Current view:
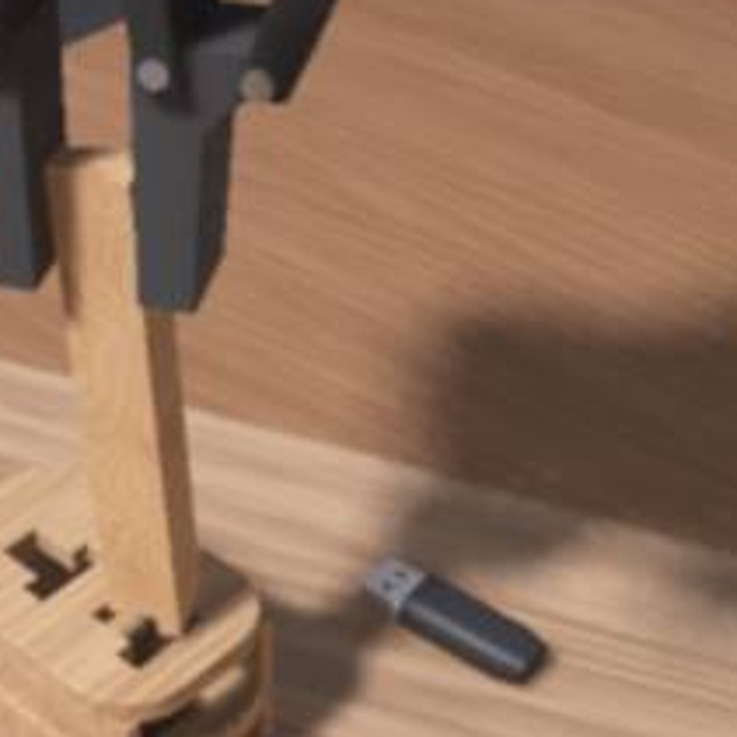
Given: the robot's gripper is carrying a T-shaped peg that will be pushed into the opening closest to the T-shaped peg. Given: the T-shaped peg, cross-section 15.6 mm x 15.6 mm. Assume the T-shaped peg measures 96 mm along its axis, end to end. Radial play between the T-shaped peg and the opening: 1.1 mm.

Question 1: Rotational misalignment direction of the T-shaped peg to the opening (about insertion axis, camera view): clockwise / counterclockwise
counterclockwise
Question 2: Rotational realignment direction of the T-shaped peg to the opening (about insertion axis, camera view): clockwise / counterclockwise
clockwise
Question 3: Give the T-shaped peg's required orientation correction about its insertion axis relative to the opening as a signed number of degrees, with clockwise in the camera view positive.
29.1°
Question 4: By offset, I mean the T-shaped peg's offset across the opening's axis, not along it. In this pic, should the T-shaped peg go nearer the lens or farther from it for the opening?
Nearer
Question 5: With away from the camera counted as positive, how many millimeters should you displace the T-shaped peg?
-3 mm
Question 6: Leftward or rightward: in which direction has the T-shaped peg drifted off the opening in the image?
Rightward
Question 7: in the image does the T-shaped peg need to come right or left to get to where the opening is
left
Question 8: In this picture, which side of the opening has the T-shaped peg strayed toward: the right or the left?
It has strayed toward the right.
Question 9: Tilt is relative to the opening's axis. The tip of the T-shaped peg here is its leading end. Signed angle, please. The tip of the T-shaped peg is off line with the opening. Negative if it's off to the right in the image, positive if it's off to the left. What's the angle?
-1.9°
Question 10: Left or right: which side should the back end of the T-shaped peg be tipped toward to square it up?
Right
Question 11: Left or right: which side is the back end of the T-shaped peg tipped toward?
Left
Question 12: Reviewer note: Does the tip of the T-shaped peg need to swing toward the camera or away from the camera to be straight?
The tip needs to swing 2.3° away from the camera.
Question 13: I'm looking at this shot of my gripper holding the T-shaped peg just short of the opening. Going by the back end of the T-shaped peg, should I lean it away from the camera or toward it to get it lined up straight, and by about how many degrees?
Toward the camera, 2.3°
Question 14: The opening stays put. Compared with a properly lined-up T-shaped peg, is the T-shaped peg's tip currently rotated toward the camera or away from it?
The tip is rotated 2.3° toward the camera.
